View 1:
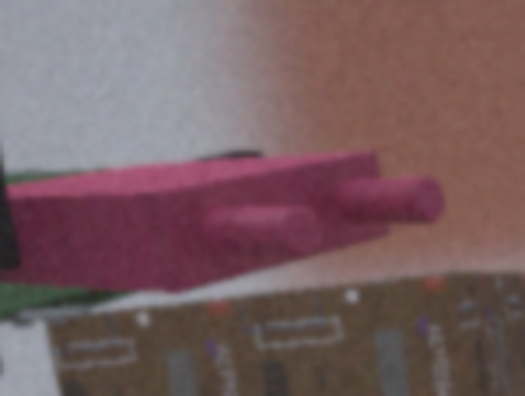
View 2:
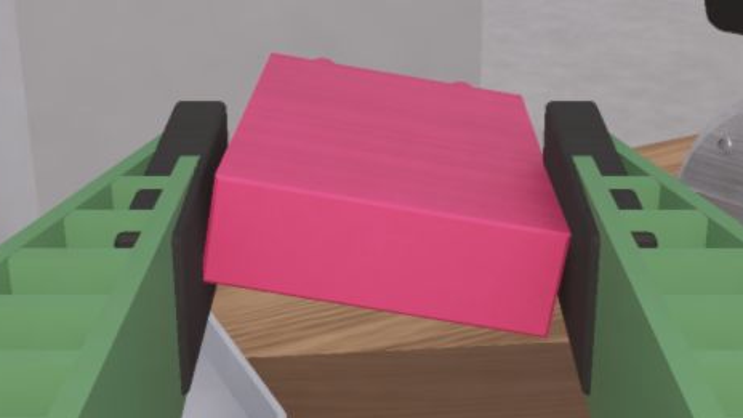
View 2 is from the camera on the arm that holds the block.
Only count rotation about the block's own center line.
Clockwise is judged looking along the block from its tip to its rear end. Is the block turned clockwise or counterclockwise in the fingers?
Counterclockwise

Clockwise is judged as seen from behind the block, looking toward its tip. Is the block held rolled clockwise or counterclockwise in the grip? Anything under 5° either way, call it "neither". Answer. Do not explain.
Clockwise

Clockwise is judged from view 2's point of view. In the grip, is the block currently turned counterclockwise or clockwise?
Clockwise

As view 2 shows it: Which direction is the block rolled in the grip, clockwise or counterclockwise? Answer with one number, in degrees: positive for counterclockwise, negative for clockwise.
-10
